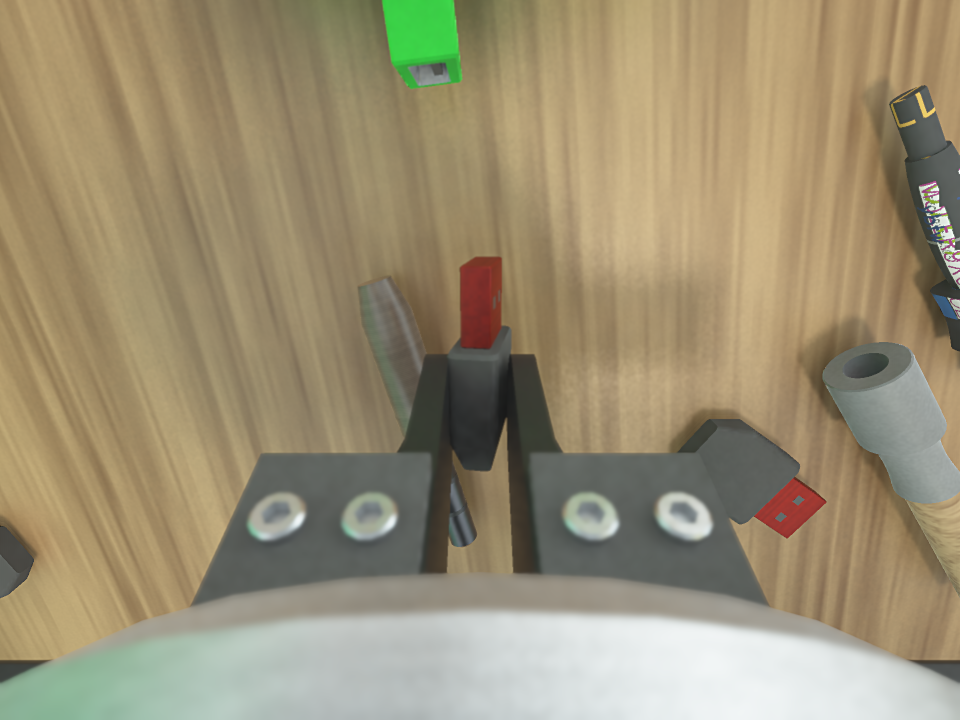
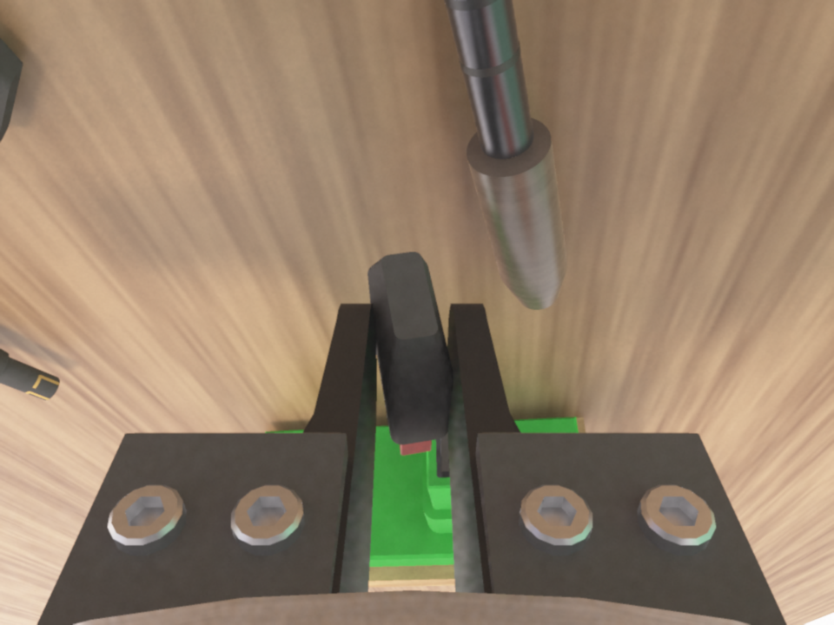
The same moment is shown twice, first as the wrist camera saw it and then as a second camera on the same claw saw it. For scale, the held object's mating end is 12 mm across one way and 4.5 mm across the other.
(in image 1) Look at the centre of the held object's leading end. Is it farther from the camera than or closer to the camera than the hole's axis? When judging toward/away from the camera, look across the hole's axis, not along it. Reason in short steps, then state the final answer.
Image 1: tip at [482, 260], hole at [430, 74]
Image 2: tip at [409, 416], hole at [449, 445]
Let g be the gap along the axis, d the offset away from image 1's camera, and s the offset to the right in image 1
s ≈ 4.2 mm
In image 1 it looks 24.6 mm out along the axis: 0.98 g + 0.2 d - 0.01 s = 24.6
In image 2 it looks 5.2 mm out along the axis: 0.38 g + 0.91 d + 0.16 s = 5.2
Solving: g = 26.4 mm, d = -6.0 mm
Answer: closer
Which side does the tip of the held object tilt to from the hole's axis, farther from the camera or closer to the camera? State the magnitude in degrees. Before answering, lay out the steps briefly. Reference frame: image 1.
Tip at [482, 260]
30 mm back along its center line: [482, 441]
If it were straight, that would be at [502, 439]
The difference has a component of 0.3 px closer to the camera
At about 2.82 px/mm, that's 0.3 / 2.82 = 0.1 mm
Its back end leans asin(0.1 / 30) = 0° that way
Answer: 0°
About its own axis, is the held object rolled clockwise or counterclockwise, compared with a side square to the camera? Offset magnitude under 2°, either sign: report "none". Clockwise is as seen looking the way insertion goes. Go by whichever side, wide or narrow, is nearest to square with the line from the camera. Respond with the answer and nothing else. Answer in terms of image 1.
counterclockwise
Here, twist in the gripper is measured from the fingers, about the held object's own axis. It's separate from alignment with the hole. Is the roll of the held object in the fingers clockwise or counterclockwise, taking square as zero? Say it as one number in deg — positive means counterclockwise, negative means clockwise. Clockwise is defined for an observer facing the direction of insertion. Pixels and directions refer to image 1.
+10
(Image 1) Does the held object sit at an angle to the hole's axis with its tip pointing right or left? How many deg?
right, 7°
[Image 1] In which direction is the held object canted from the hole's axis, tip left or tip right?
right
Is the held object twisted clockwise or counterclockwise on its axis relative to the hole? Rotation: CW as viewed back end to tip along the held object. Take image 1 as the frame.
counterclockwise
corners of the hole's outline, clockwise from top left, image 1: [407, 66], [445, 61], [450, 81], [418, 86]
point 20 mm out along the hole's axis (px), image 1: [449, 218]
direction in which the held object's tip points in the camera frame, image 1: [0.00, -0.95, -0.32]
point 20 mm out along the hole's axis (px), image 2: [440, 398]
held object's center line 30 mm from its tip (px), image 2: [408, 305]
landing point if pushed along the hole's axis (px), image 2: [426, 475]
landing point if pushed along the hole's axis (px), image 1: [459, 60]
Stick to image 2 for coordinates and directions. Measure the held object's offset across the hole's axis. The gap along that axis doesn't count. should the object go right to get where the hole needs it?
yes
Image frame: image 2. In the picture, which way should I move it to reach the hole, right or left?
right
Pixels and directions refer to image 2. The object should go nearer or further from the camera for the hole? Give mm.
Further, 4.9 mm.
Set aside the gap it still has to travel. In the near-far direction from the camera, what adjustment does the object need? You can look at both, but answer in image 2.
Move it farther from the camera.
